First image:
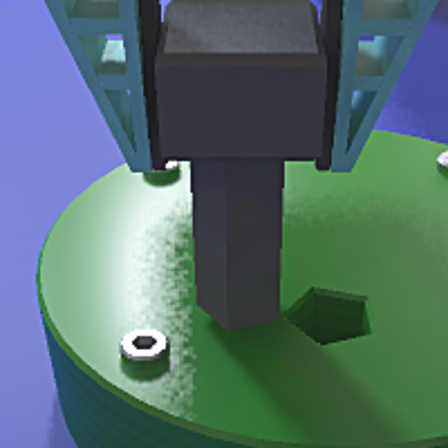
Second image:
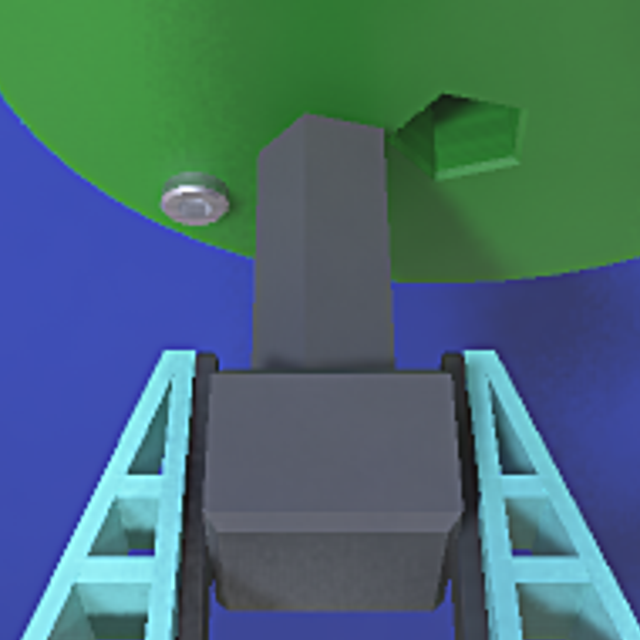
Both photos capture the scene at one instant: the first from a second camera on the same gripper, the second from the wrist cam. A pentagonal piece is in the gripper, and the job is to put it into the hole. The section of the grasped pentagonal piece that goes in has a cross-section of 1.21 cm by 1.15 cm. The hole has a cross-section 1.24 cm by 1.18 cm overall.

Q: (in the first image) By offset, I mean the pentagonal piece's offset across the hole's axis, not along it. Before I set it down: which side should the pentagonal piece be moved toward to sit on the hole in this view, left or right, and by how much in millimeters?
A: Right, 12.8 millimeters
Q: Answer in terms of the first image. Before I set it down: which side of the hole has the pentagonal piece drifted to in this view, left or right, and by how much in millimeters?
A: Left, 12.8 millimeters
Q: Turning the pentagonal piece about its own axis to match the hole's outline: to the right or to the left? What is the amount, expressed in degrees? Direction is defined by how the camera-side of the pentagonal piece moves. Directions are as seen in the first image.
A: 1.2° right
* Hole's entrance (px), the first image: (331, 315)
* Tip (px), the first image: (241, 304)
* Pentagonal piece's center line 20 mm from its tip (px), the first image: (241, 171)
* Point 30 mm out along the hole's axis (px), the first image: (350, 106)
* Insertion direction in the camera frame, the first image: [-0.01, 0.70, 0.71]
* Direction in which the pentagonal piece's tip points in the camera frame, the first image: [-0.01, 0.70, 0.71]
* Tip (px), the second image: (326, 152)
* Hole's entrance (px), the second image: (462, 138)
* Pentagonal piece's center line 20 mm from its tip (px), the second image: (329, 352)
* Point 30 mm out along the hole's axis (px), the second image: (494, 452)
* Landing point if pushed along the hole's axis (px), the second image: (326, 137)
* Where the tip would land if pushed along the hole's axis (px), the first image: (241, 314)
